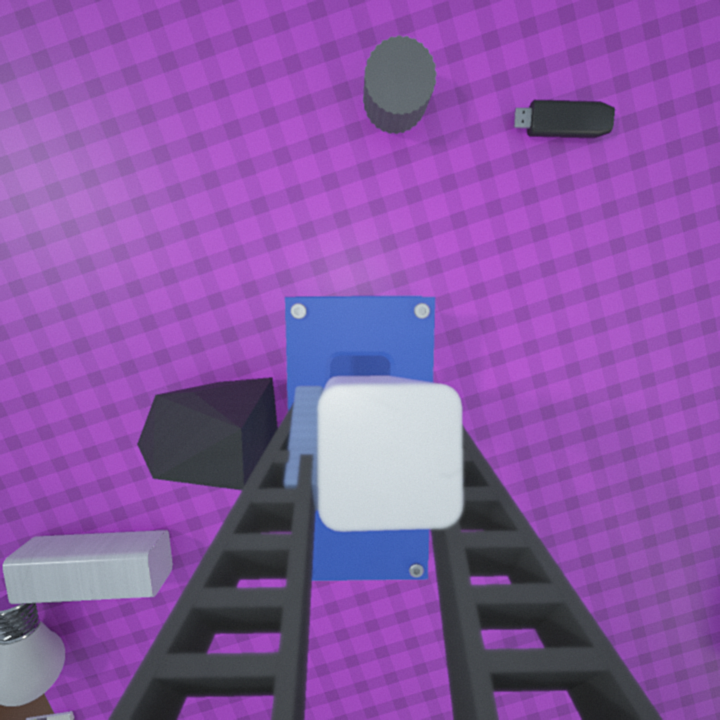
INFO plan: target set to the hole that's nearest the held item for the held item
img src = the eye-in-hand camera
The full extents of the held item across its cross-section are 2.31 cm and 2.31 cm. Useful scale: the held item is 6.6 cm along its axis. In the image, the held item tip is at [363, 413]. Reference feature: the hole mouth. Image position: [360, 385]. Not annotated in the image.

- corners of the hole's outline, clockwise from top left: [329, 356], [390, 355], [390, 415], [330, 415]
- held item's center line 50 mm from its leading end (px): [380, 440]
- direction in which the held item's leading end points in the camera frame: [-0.06, 0.02, 1.00]
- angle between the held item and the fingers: 46 degrees

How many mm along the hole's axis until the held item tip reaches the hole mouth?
Unclear from nearly end-on: roughly 30 to 48 mm. A look from the side would help.
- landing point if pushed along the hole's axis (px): [360, 385]
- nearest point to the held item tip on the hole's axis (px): [362, 413]

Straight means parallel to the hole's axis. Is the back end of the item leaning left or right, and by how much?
Right, 2°

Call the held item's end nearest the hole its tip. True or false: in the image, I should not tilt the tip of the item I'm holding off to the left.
True

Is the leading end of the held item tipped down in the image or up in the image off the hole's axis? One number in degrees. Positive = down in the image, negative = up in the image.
10

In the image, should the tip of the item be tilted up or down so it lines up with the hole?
up

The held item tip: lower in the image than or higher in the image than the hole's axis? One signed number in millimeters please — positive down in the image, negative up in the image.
0
